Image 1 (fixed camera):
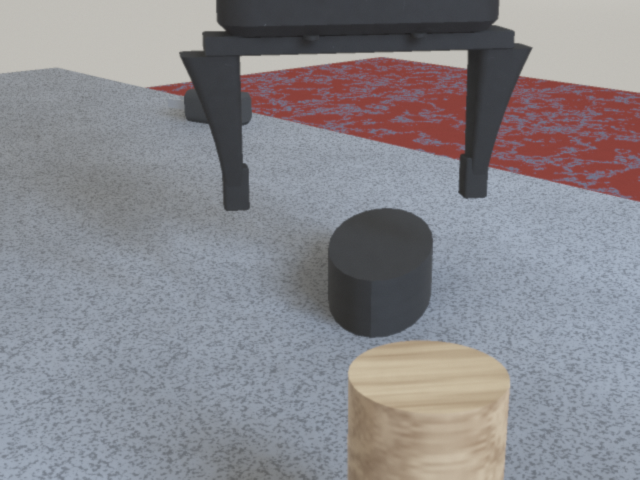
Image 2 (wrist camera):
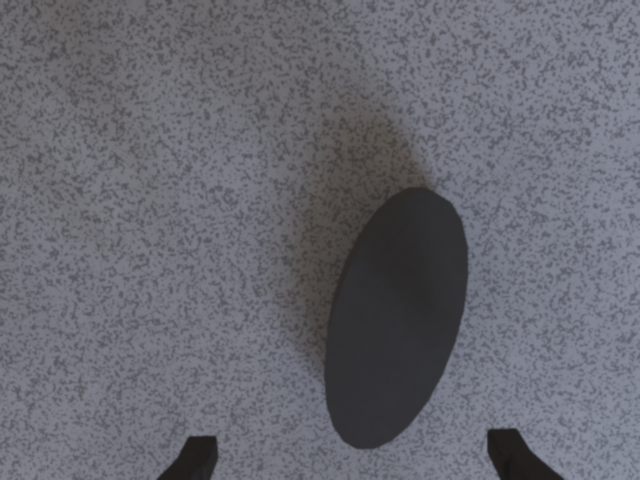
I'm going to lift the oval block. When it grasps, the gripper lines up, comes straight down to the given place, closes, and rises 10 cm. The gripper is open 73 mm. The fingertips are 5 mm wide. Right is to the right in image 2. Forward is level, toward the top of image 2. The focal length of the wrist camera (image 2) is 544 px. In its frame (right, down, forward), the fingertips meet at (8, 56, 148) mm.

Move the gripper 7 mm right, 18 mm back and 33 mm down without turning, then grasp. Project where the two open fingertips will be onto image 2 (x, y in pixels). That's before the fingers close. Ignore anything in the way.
(262, 443) and (478, 438)

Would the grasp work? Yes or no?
No

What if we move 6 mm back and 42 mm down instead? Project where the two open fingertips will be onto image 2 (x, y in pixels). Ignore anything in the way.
(244, 397) and (453, 391)

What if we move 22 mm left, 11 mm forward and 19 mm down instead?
(157, 380) and (396, 374)

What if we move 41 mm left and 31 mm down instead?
(117, 392) and (335, 386)
